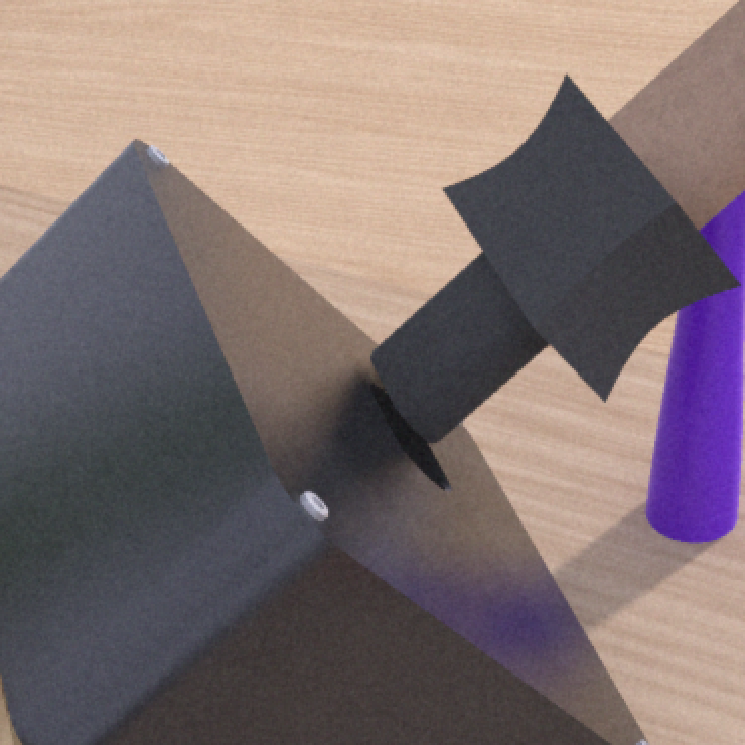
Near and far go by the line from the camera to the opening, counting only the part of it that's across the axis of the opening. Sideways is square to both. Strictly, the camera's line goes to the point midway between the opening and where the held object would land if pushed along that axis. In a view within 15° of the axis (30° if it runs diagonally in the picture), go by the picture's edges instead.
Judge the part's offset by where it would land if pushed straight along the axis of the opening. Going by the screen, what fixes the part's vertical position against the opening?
Bring it lower

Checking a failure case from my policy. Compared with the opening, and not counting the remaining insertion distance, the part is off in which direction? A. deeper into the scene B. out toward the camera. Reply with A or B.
A

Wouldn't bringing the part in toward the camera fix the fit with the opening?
Yes
